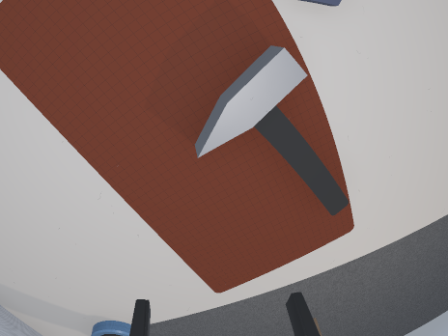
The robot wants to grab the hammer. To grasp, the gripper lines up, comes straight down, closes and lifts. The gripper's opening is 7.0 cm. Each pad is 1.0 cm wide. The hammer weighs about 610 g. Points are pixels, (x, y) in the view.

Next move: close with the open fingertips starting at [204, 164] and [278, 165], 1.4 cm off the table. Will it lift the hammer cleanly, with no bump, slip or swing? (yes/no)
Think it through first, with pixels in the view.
Way in: clear.
Between the pads: nothing. They close 0.7 cm to the side of it.
Answer: no
